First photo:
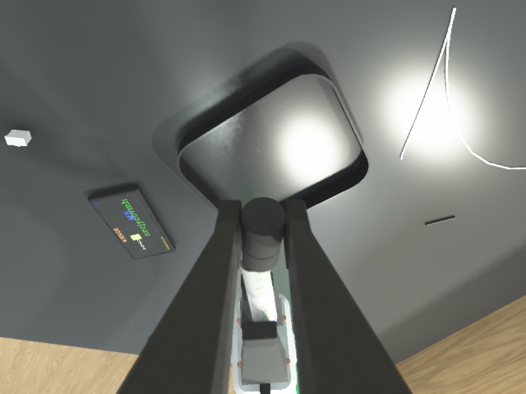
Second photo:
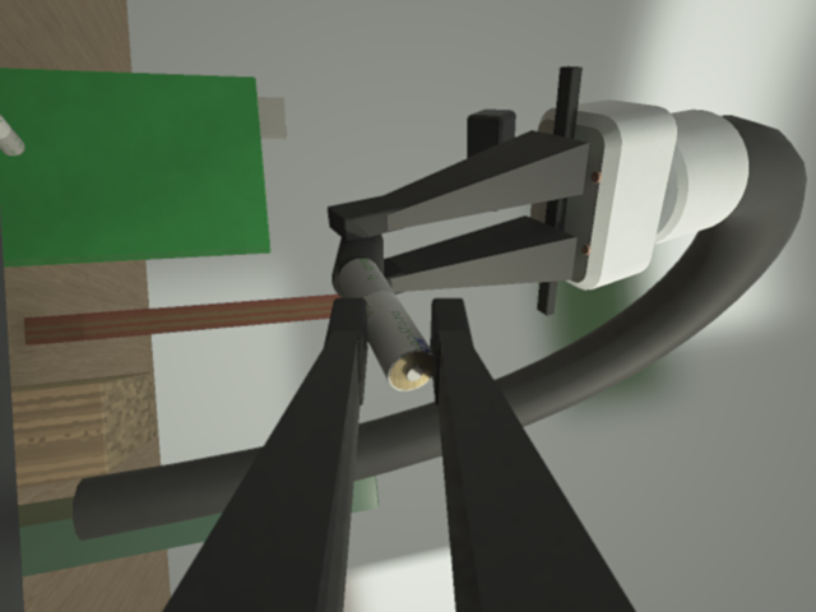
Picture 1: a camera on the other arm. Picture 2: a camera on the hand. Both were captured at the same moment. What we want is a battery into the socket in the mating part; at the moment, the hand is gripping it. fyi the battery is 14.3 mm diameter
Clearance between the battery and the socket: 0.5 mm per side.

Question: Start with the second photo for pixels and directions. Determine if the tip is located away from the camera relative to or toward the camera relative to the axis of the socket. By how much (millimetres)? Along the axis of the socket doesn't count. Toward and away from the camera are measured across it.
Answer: Toward, 3.2 mm

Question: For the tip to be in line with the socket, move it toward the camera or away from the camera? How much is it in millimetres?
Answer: Away, 3.2 mm

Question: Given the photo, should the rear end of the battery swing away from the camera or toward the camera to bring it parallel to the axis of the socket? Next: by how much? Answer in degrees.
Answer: Toward, 5 deg

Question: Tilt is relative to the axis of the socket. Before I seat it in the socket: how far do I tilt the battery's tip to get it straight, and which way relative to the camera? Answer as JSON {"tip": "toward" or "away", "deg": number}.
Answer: {"tip": "away", "deg": 5}

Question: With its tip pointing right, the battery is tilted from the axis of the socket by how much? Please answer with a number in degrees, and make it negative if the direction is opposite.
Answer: -20

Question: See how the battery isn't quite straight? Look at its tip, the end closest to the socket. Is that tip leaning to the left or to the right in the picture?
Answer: Left

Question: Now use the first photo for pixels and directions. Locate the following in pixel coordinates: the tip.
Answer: (253, 260)

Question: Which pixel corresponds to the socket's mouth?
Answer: (260, 255)

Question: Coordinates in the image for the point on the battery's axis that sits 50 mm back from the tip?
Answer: (265, 318)

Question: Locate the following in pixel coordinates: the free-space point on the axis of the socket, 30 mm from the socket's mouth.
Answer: (258, 277)

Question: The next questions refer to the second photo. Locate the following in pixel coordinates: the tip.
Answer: (358, 276)

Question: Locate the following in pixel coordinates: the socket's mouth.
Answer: (357, 279)

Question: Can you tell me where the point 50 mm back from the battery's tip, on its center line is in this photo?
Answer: (413, 371)

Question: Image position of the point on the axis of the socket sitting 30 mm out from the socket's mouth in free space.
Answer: (351, 321)

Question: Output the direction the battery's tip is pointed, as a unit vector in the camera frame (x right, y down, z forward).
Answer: [-0.37, -0.54, 0.76]

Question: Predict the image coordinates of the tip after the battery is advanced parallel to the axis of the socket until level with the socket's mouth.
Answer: (359, 271)

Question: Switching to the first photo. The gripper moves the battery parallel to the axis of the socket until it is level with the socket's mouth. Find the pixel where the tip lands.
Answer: (254, 256)
